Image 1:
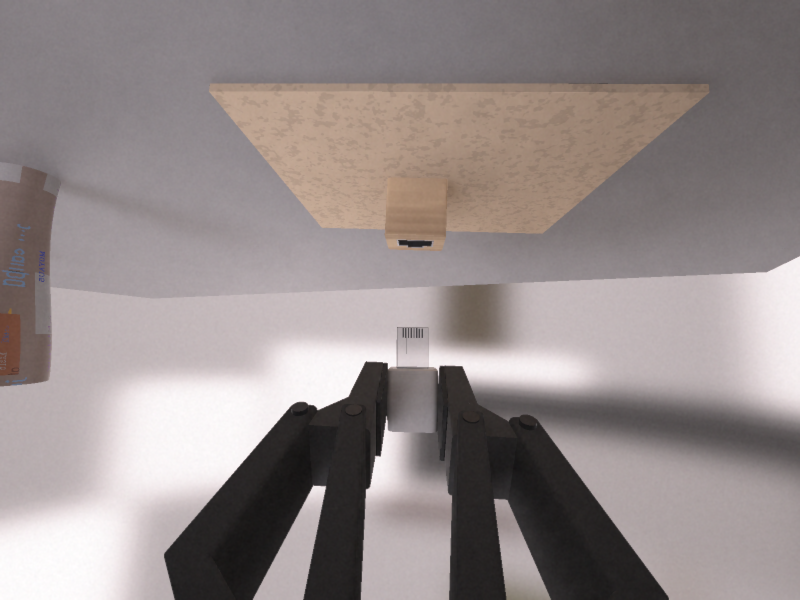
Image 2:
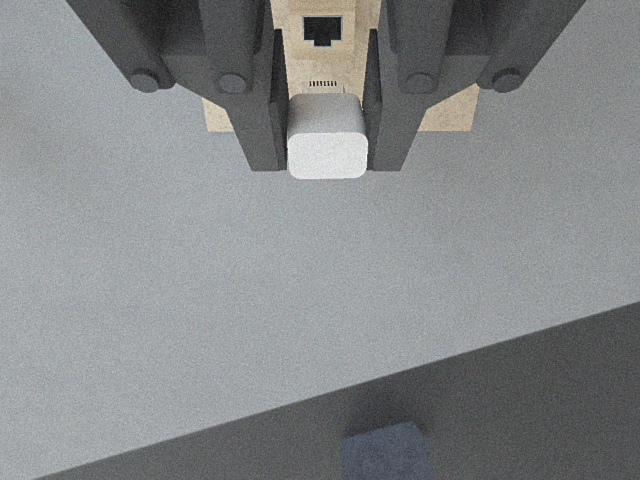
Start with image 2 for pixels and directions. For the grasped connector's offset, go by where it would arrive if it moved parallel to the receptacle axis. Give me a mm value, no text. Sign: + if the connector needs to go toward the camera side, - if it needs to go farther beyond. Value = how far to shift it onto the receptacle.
9
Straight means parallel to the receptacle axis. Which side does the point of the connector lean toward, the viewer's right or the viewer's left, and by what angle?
The viewer's left, 2°
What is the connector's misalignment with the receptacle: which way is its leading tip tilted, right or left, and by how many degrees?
Left, 2 degrees
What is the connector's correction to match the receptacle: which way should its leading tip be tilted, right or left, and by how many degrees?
Right, 2 degrees
